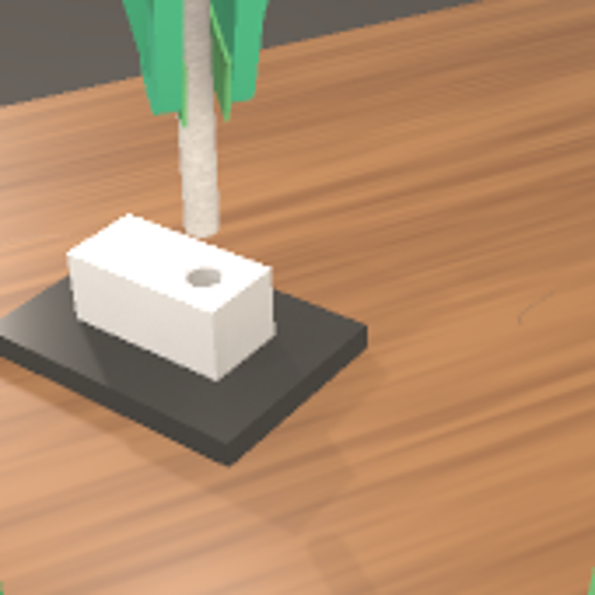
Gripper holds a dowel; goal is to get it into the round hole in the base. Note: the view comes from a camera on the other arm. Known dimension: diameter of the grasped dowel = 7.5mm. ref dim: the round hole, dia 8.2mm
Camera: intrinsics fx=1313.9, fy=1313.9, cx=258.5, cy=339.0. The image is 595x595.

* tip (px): (202, 227)
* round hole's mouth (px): (204, 275)
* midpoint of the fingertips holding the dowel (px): (195, 93)
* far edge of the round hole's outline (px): (203, 265)
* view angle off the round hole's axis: 57 deg
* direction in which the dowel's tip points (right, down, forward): [0.02, 0.79, 0.62]
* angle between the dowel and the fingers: 18 deg
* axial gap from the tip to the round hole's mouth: 11.3 mm
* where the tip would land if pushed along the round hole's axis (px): (205, 271)
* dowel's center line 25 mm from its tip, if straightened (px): (193, 123)
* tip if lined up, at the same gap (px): (200, 231)

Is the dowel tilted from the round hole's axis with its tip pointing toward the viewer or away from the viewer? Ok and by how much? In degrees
away, 2 deg
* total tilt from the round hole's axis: 3 deg
